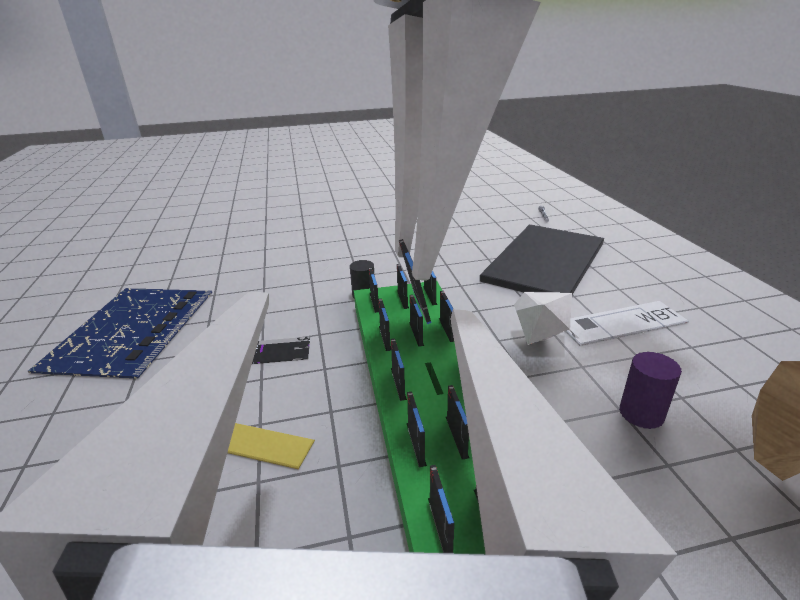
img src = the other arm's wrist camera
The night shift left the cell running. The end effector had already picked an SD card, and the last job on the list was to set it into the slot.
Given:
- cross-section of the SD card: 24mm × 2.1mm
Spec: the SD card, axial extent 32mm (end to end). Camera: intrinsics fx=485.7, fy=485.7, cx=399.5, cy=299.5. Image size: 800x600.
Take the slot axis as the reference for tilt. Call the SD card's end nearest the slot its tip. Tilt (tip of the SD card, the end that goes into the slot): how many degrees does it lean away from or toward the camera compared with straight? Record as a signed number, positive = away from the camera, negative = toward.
13°

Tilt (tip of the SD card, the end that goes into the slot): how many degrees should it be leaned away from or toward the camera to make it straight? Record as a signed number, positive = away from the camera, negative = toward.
-13°

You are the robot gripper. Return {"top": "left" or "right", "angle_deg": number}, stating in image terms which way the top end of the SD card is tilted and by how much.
{"top": "left", "angle_deg": 11}

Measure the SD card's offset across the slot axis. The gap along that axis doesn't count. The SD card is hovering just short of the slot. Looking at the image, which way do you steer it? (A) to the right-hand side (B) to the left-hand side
A

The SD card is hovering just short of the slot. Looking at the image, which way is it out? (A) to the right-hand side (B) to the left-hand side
B

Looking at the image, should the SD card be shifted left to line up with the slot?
No

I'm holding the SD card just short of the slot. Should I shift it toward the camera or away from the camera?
I should shift it toward the camera.

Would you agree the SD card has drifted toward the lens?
No
